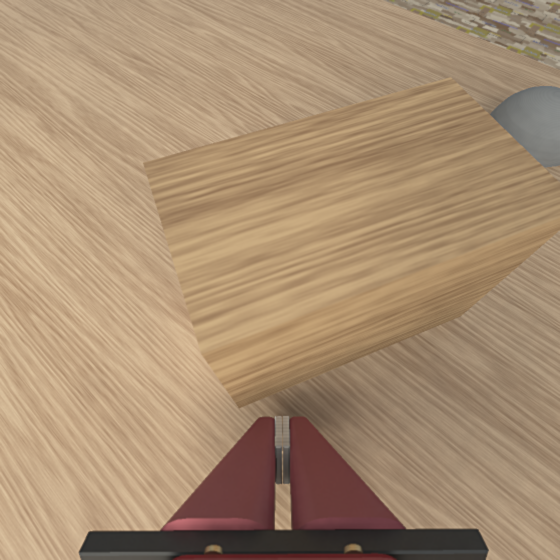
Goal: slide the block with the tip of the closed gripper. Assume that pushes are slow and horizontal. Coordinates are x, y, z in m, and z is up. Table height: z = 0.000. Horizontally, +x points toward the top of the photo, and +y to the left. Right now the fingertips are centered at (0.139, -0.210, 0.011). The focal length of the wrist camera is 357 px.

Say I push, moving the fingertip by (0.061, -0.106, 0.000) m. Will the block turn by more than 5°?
No.

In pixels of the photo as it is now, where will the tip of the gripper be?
(513, 289)

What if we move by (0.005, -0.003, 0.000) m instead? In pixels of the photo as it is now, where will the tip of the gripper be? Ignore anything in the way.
(290, 419)

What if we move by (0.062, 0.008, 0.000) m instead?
(264, 288)
